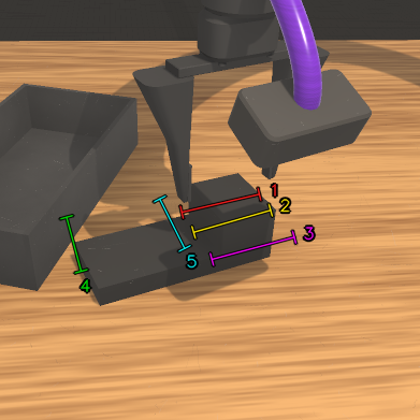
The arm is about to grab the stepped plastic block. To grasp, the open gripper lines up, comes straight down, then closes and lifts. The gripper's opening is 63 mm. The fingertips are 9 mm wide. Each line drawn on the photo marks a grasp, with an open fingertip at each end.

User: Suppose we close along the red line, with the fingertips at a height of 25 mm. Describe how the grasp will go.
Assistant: It's held firmly, and lifts cleanly.
